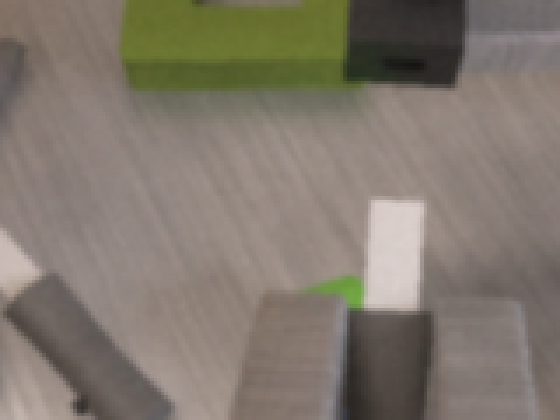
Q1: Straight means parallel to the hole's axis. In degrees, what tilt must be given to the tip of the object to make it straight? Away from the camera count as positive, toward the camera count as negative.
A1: +17.3°
